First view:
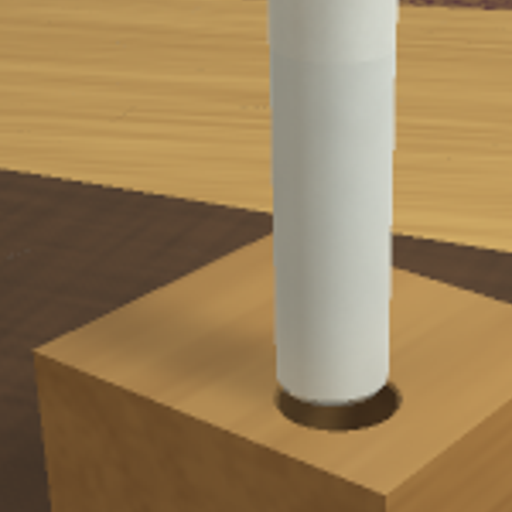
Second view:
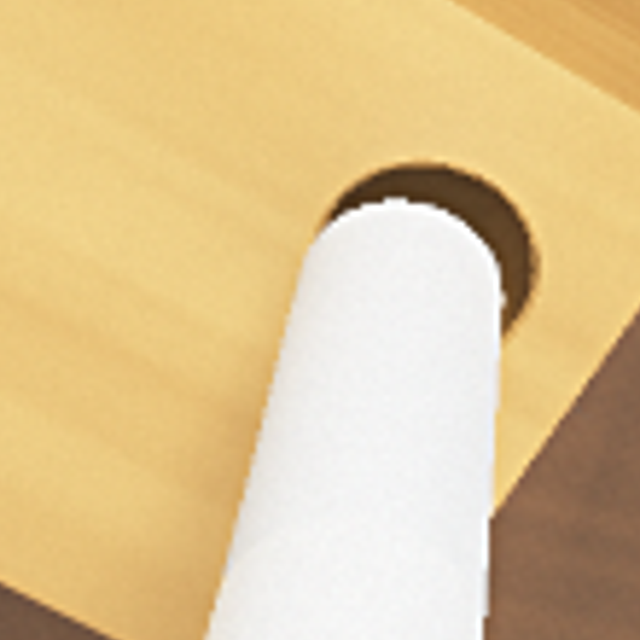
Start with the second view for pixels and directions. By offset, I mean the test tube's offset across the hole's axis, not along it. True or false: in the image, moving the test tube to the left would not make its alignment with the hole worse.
False

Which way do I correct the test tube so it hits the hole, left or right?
right

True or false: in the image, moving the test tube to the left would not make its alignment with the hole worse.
False

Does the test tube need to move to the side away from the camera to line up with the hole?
No

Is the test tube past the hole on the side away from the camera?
Yes
